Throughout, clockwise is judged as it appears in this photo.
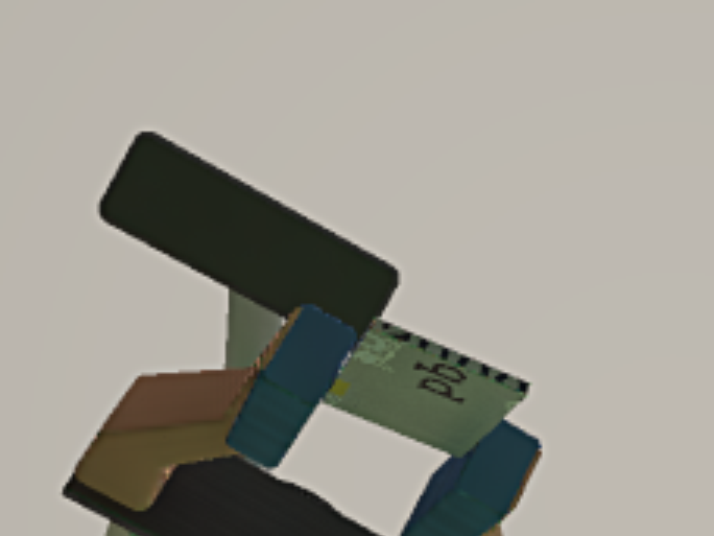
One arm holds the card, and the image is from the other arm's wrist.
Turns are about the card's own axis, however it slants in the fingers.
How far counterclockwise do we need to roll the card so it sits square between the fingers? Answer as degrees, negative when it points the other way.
-9
